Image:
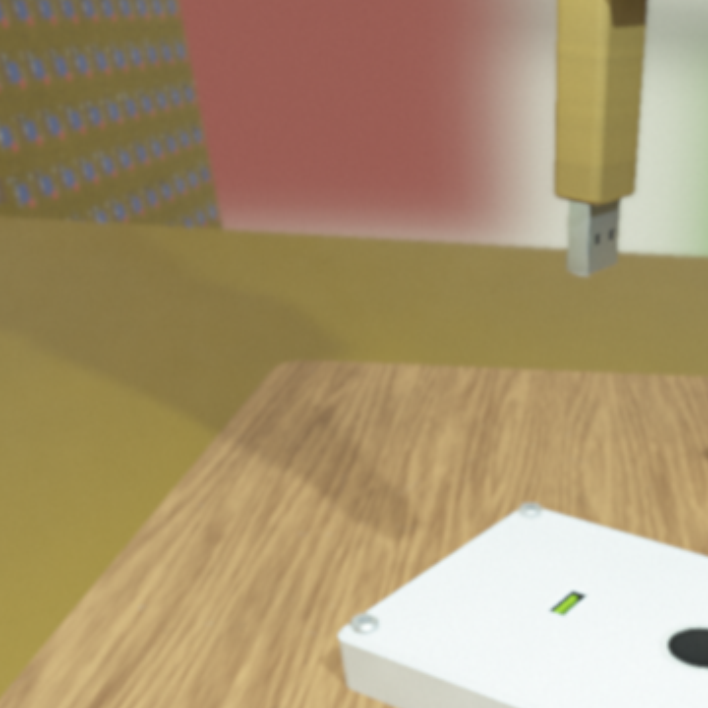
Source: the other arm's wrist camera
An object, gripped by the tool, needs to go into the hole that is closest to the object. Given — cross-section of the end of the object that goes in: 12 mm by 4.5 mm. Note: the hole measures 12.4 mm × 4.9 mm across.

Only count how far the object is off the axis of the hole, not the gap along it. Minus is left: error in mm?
3.8 mm
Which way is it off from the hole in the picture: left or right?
Right
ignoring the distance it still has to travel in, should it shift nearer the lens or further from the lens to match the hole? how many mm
further from the lens, 11.8 mm
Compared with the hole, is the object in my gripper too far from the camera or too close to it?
It's too close to the camera.
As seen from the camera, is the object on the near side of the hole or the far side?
near
